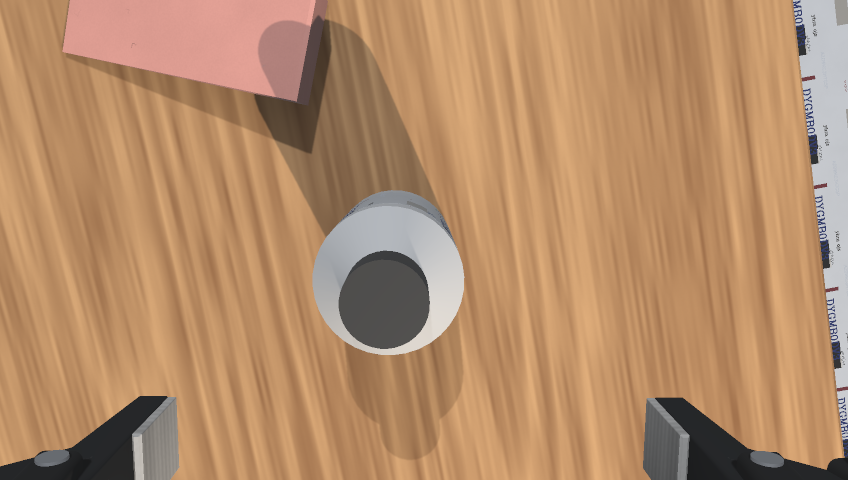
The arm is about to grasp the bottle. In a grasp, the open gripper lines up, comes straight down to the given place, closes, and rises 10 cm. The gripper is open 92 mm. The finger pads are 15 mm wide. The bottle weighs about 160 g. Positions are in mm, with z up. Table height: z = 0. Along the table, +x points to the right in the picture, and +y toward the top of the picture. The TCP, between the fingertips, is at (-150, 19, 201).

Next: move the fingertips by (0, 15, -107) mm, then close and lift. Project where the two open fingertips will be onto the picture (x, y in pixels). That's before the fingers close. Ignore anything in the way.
(278, 265) and (546, 267)

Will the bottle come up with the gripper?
Yes
